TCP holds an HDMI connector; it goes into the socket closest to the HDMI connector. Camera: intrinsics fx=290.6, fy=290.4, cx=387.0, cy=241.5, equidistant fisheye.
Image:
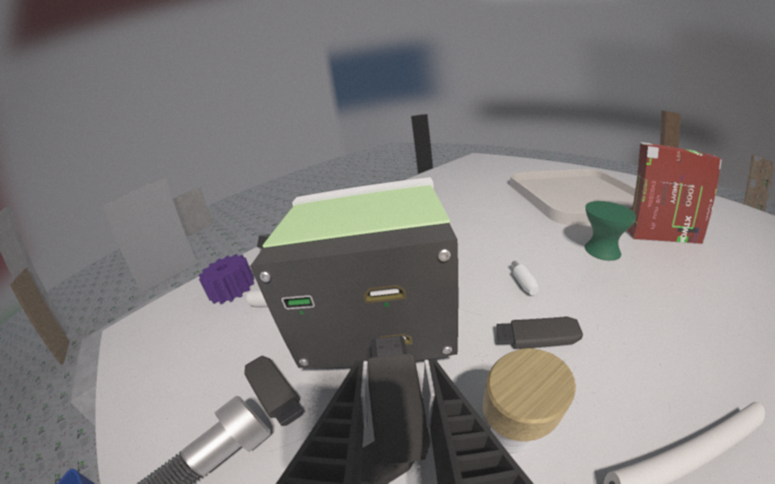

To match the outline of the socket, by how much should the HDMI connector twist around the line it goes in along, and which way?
Anticlockwise, 7.9°.

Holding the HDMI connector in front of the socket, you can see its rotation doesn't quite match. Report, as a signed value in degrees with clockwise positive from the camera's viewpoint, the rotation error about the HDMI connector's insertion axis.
+7.9 degrees

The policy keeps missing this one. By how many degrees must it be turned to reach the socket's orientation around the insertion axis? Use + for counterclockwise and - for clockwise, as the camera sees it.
7.9°

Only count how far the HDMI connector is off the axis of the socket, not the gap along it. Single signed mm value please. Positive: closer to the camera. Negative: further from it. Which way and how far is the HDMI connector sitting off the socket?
9.1

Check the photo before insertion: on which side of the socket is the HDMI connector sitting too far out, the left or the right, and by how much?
The left, 2.5 mm

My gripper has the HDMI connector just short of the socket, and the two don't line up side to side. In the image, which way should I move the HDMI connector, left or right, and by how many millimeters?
Right, 2.5 mm

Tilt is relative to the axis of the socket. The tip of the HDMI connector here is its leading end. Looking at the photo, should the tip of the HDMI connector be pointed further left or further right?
It should be pointed further right.

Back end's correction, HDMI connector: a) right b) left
b

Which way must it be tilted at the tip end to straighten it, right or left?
right

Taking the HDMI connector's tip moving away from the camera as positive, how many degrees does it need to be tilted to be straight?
18.1°
